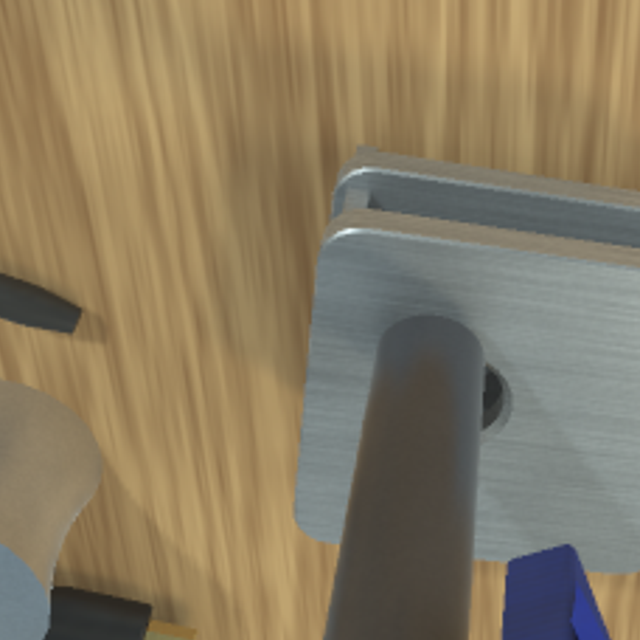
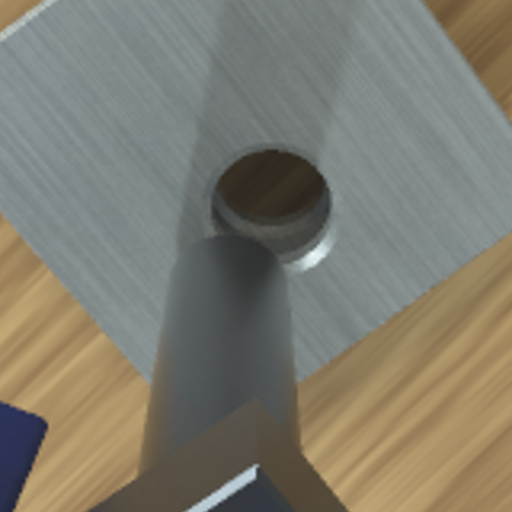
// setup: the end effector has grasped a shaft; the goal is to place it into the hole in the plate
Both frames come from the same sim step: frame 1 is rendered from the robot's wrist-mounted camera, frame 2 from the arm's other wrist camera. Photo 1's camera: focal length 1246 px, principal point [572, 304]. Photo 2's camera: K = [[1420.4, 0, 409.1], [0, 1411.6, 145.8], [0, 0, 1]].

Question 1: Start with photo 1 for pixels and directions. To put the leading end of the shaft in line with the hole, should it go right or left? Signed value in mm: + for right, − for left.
3

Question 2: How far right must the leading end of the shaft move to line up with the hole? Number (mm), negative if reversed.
3

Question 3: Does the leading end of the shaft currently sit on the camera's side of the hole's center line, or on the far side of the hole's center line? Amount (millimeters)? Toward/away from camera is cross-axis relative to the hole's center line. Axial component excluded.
camera's side, 10 mm

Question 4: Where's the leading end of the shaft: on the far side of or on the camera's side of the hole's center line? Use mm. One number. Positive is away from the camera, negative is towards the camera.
-10

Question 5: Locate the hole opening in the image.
[451, 402]

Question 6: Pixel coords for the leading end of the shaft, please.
[431, 352]

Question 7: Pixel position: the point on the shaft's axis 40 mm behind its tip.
[404, 575]

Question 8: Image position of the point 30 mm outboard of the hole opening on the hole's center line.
[441, 560]

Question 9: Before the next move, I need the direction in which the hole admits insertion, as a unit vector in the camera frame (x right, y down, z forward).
[-0.04, -0.55, 0.83]

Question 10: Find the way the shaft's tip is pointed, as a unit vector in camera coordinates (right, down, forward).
[-0.02, -0.56, 0.83]

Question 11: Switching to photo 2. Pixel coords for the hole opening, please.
[272, 211]

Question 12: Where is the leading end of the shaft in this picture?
[227, 287]

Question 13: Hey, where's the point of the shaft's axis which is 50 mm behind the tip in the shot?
[220, 489]

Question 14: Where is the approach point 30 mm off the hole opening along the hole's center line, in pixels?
[272, 297]

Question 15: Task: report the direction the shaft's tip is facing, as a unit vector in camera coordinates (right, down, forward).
[-0.11, -0.25, 0.96]

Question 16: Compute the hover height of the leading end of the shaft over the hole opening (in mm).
2 mm

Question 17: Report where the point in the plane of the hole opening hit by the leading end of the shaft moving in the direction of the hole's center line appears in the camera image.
[228, 281]

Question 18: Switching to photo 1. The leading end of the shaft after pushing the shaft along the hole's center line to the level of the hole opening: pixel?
[431, 343]

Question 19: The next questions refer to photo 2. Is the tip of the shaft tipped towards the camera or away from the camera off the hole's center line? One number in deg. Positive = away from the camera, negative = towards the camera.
-1

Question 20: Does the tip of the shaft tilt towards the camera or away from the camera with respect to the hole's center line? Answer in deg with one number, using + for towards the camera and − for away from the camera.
1
